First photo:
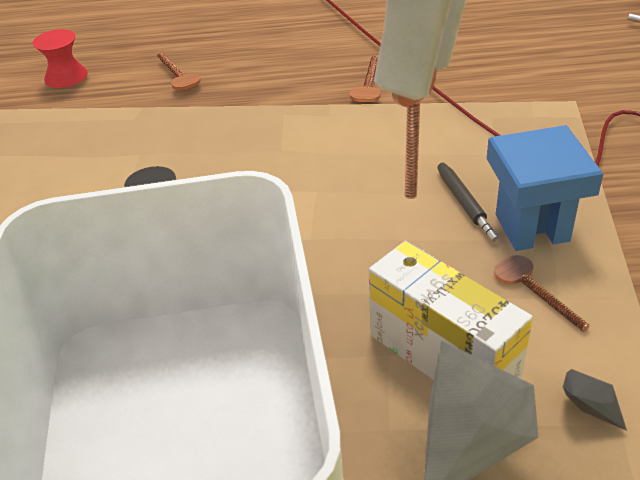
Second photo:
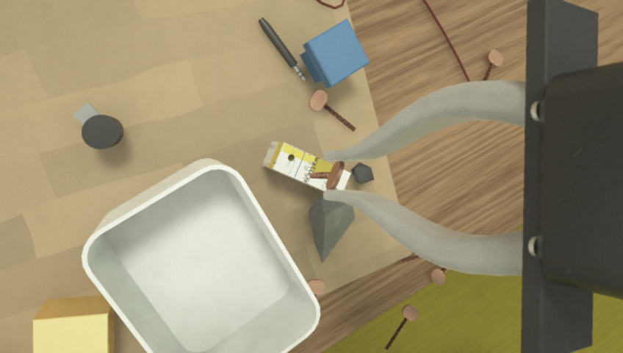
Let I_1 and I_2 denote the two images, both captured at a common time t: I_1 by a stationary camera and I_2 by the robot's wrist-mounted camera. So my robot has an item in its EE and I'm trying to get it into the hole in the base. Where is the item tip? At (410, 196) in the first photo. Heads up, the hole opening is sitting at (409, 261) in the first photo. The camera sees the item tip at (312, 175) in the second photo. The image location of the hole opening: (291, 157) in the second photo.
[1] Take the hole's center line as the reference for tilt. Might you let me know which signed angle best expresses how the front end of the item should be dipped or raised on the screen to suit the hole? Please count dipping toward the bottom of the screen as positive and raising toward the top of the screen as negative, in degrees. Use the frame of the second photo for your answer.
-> -5°
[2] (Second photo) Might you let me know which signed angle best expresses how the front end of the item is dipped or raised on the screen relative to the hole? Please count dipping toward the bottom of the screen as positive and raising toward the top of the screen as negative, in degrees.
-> +5°
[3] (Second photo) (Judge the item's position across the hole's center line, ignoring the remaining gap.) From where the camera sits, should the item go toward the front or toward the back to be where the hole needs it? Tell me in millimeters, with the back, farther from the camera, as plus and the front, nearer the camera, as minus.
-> -4 mm
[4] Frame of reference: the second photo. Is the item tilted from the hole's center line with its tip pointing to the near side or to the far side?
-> far side
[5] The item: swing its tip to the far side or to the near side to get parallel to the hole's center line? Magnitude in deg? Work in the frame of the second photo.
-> 2° to the near side
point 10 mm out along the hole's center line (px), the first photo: (410, 240)
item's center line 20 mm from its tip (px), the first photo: (412, 140)
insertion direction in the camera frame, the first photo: [0.06, 0.74, 0.68]
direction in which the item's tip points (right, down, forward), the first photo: [0.05, 0.80, 0.60]
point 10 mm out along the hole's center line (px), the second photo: (295, 158)
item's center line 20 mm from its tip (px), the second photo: (323, 175)
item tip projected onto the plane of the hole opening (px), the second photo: (294, 170)
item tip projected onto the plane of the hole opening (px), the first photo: (409, 279)
